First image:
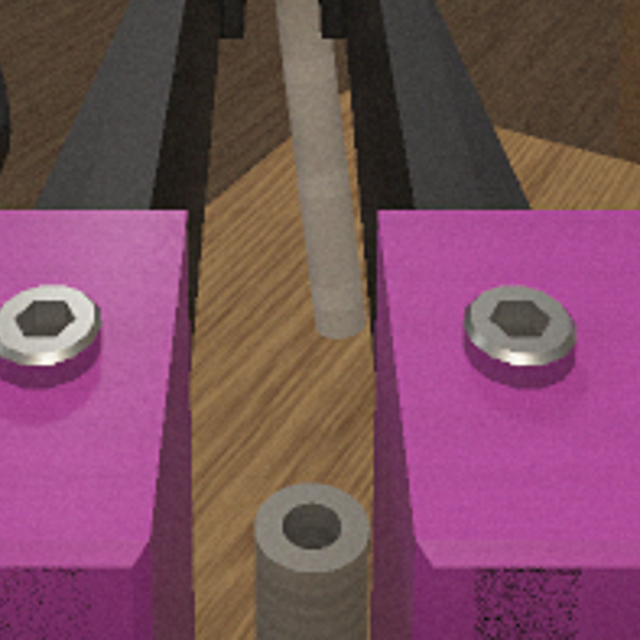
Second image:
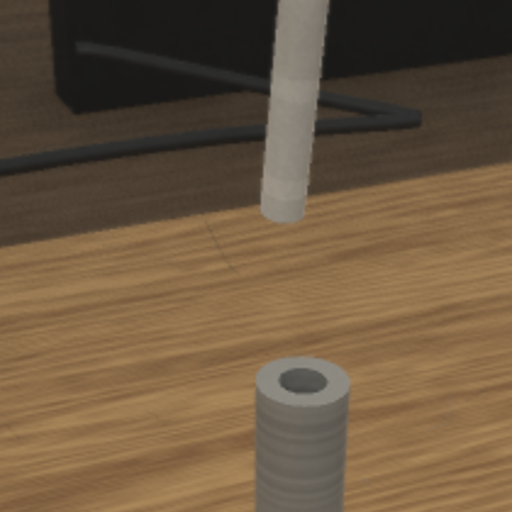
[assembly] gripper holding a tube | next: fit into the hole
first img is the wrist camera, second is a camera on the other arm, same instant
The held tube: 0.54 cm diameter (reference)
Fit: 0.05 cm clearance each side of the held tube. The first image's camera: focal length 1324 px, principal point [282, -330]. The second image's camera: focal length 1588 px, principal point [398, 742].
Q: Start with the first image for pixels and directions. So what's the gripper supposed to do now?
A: Tilt the tube's tail end 7° to the right and 3° nearer to the camera, pivoting on its leading end. Shift the tube 3 mm to the left and 1 mm nearer to the camera. Then slide it straight in.
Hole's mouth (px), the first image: [311, 526]
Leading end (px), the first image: [340, 323]
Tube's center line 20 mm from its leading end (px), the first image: [318, 144]
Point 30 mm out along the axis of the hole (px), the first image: [313, 269]
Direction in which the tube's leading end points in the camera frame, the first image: [0.12, 0.99, 0.09]
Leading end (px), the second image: [282, 210]
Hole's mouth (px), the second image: [303, 381]
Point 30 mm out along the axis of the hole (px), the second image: [309, 158]
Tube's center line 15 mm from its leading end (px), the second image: [294, 94]
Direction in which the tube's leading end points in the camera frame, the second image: [-0.15, 0.64, 0.75]
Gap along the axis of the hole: 23 mm
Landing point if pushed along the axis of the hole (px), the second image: [279, 377]
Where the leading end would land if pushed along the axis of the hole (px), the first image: [339, 517]
